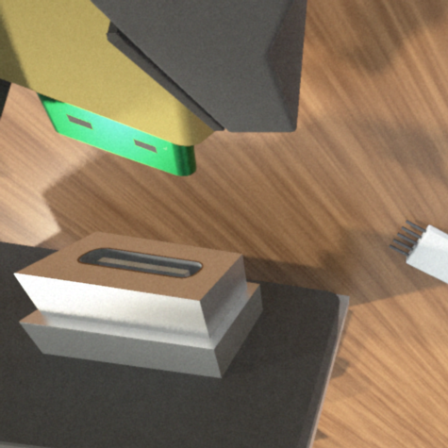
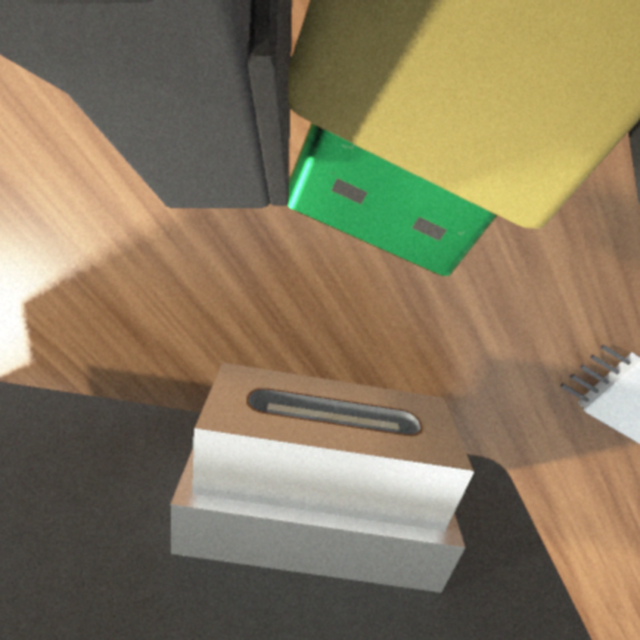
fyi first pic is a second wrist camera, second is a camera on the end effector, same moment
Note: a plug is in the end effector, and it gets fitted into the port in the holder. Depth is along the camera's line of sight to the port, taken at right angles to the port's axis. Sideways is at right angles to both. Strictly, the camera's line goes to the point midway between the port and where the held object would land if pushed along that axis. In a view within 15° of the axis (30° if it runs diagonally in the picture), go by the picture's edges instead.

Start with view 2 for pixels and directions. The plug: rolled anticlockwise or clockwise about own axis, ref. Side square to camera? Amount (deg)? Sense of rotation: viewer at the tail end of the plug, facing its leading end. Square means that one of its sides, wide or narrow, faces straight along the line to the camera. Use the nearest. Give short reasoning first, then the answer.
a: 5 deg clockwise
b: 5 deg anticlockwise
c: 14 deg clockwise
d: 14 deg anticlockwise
Across its leading end, its midline runs from (282, 197) to (449, 272)
Square to the camera, that would run from (288, 188) to (449, 283)
So it's rolled about 14° anticlockwise
Answer: d

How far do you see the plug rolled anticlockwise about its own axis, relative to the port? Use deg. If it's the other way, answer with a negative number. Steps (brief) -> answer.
Across its leading end, its midline runs from (282, 197) to (449, 272)
Matched to the port, that would run from (282, 196) to (449, 273)
So it's rolled about 1° anticlockwise
Answer: +1

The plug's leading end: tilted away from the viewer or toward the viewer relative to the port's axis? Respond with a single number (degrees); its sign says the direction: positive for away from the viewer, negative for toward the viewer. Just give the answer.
+13

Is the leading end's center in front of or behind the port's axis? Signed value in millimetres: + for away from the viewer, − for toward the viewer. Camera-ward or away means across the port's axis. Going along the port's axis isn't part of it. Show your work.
View 2: leading end at (369, 236), port at (334, 411)
View 1: leading end at (130, 150), port at (142, 262)
Let g be the gap along the axis, d the offset away from view 2's camera, and s the offset to the right in view 2
s ≈ -0.7 mm
In view 2 it looks 19.7 mm out along the axis: 0.82 g + 0.58 d = 19.7
In view 1 it looks 3.7 mm across the axis (right is positive): 0.82 d + 0.57 s = 3.7
Solving: g = 20.5 mm, d = 5.0 mm
Answer: +5.0

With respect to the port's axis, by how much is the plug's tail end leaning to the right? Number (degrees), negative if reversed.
+17

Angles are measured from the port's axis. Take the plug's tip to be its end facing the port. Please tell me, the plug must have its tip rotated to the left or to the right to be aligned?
To the right.

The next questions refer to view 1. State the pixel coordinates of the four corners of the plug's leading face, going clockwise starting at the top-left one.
(48, 131), (72, 120), (200, 167), (187, 180)

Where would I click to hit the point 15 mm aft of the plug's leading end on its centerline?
(102, 60)

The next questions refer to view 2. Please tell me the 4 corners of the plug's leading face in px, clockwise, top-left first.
(284, 189), (446, 262), (451, 282), (279, 205)

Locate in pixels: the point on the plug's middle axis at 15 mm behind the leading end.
(451, 94)

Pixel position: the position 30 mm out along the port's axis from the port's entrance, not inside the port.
(397, 146)

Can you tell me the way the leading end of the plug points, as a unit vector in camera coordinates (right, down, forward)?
[-0.38, 0.63, 0.68]

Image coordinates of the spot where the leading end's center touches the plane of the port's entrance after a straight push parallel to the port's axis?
(334, 389)

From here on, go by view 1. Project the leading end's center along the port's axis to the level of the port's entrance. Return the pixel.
(161, 248)

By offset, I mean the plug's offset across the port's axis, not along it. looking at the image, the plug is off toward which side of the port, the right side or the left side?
the right side

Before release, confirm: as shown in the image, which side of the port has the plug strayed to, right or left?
Right
